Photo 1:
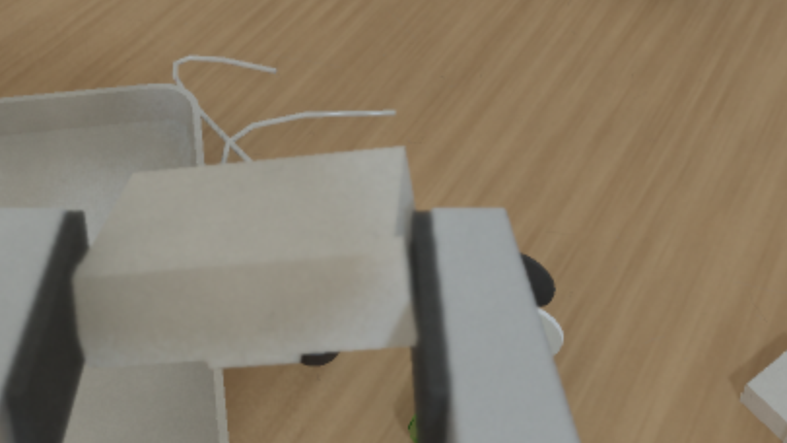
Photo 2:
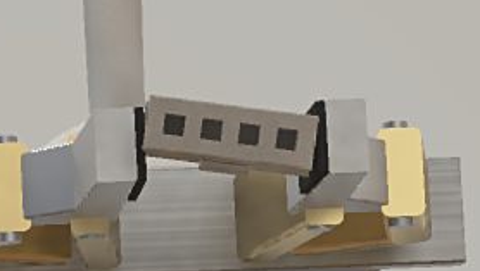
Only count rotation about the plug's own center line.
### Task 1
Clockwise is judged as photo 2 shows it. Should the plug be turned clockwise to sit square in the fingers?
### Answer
no
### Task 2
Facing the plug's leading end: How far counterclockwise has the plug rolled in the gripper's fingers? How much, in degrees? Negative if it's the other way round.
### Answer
-10
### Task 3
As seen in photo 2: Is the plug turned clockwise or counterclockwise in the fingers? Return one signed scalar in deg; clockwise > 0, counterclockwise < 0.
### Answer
+10
